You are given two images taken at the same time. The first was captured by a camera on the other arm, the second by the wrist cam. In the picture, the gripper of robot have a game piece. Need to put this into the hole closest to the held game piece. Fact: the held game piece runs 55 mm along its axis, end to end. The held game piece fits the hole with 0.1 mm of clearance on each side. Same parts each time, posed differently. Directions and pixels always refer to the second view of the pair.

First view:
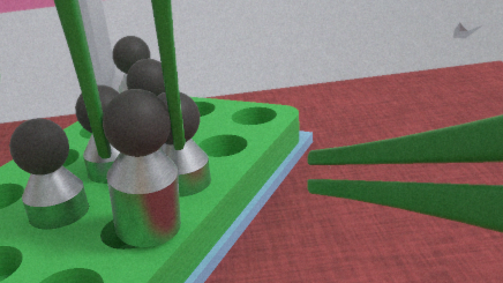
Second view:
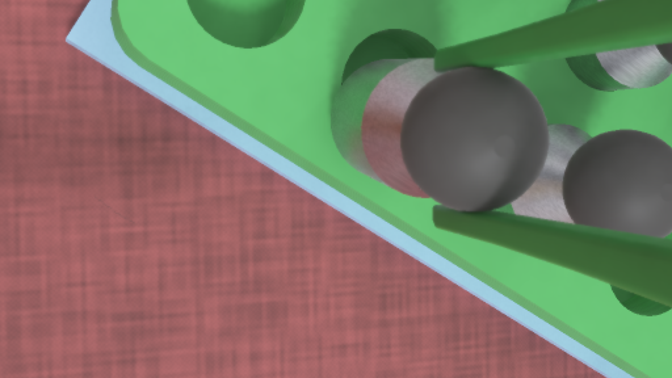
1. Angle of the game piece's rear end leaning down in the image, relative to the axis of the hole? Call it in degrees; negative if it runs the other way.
+4
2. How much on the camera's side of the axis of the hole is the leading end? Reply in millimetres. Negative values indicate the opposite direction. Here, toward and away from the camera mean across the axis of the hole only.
+4
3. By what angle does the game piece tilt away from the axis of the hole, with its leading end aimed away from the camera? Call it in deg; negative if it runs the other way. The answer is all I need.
+7
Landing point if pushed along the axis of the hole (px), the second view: [382, 119]
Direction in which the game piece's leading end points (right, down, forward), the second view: [-0.17, -0.10, 0.98]

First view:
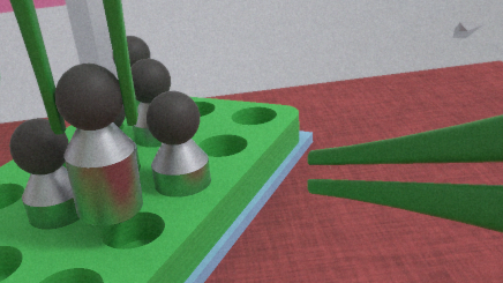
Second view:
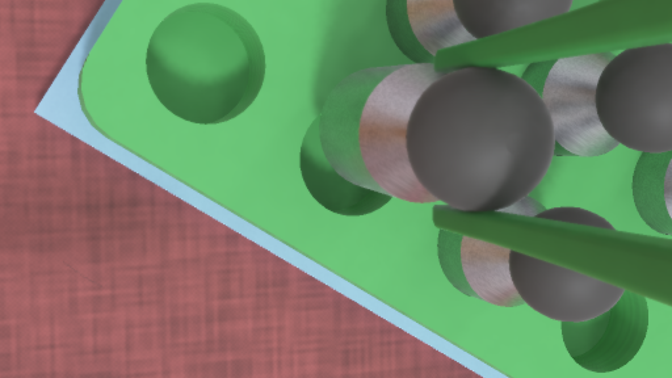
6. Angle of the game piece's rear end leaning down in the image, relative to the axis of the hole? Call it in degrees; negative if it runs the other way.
+3
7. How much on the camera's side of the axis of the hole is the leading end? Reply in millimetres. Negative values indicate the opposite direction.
0
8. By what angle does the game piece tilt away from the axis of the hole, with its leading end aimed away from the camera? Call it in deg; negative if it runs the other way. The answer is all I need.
+2
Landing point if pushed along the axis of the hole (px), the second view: [356, 128]
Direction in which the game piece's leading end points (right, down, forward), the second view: [-0.25, -0.06, 0.97]

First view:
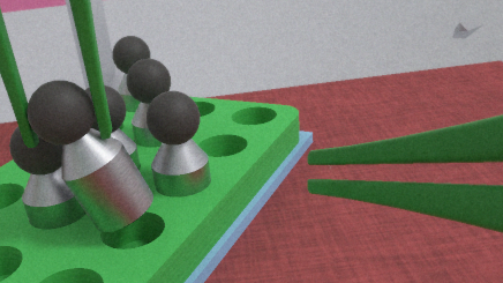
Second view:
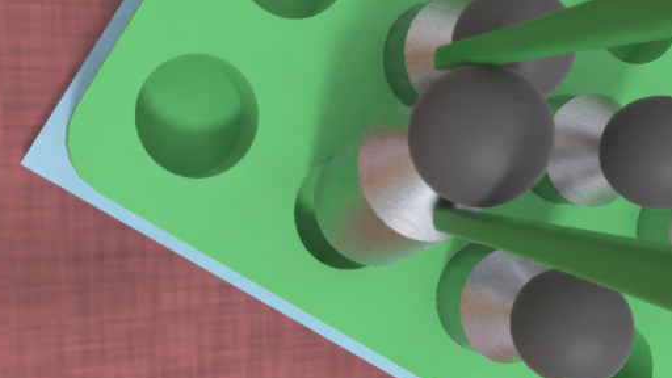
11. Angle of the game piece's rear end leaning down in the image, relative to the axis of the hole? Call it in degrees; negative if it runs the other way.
-19
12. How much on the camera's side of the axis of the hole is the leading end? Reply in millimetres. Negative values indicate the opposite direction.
-1
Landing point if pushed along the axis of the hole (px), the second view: [356, 203]
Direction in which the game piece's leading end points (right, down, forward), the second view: [-0.29, 0.31, 0.91]

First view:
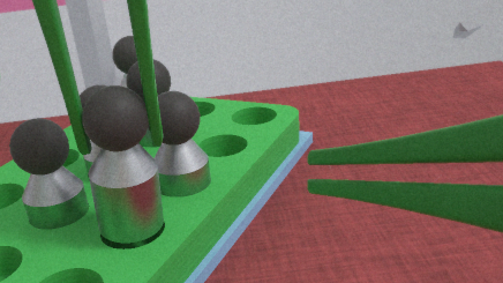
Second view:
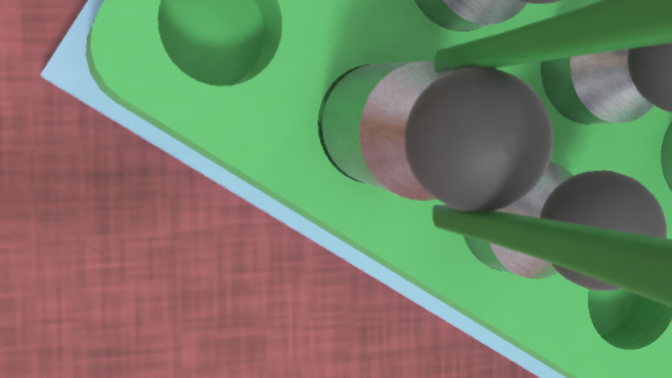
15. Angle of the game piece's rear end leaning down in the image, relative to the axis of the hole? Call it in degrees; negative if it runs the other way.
+4
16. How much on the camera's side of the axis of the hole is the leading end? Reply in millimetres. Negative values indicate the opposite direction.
0
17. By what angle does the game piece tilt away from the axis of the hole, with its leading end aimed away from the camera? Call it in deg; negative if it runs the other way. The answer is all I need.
+4
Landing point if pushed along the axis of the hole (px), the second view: [374, 124]
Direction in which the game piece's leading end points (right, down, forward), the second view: [-0.23, -0.08, 0.97]

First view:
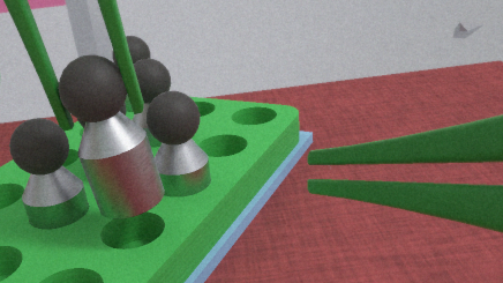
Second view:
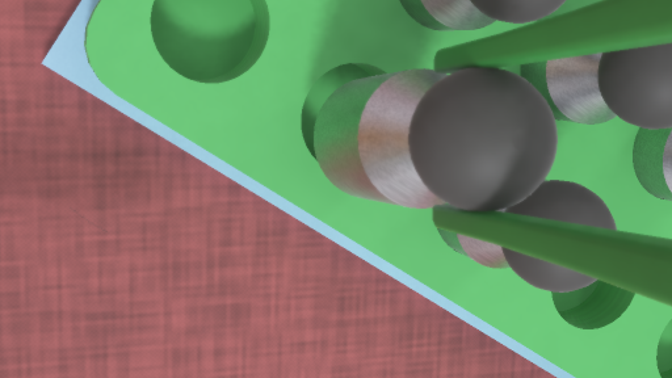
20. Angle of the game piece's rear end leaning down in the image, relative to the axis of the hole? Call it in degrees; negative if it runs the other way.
-7
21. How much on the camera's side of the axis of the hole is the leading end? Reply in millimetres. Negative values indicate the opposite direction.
+1
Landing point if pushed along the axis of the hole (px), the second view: [348, 130]
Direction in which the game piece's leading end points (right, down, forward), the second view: [-0.29, -0.02, 0.96]

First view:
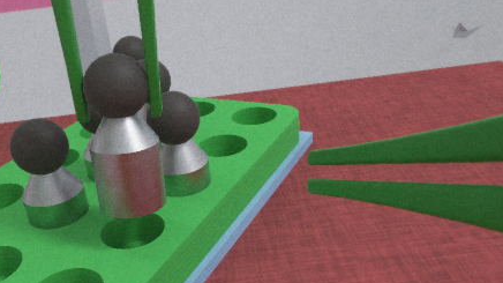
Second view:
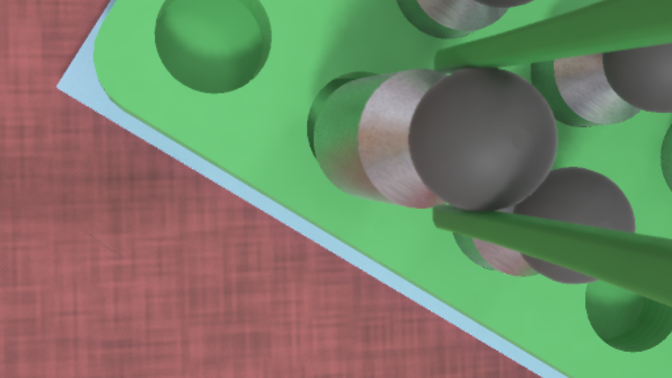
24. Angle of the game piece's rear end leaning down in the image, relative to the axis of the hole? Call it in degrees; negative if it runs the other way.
+3
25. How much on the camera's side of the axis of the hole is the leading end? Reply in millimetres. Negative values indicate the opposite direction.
+2
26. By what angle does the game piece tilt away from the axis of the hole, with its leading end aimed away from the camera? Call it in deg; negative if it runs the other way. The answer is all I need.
-6
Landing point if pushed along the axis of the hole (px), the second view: [354, 140]
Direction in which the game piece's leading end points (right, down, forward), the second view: [-0.29, -0.02, 0.96]
